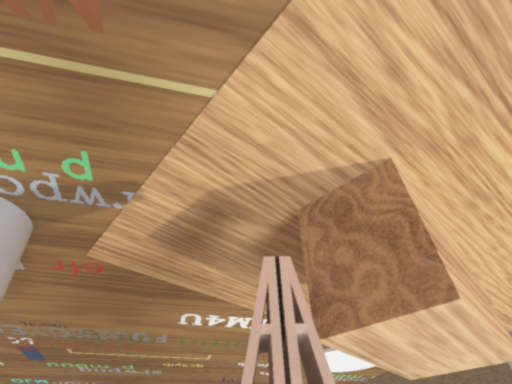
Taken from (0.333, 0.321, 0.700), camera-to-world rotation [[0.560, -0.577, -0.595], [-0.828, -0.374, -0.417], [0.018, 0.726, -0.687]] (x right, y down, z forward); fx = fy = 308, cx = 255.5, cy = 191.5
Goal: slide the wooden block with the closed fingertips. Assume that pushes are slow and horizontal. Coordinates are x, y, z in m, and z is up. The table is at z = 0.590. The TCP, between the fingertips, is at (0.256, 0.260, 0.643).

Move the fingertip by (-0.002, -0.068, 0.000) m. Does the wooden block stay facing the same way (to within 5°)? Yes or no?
Yes

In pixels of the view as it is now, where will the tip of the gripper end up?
(394, 308)

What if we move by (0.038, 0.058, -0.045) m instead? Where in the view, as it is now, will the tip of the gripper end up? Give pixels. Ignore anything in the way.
(189, 27)

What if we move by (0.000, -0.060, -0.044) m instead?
(359, 223)

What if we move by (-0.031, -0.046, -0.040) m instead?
(302, 248)

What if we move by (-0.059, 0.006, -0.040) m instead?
(197, 245)

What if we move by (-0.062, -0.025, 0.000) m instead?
(241, 331)

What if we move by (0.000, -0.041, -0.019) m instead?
(345, 252)
